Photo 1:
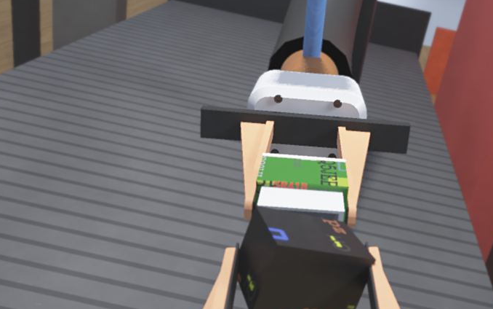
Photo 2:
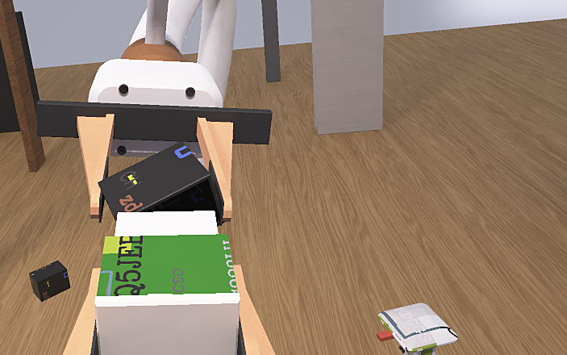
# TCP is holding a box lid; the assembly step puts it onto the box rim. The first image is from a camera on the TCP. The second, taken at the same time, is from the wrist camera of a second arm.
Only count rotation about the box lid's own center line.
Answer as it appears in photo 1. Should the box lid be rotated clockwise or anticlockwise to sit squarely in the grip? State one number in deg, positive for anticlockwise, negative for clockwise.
+21
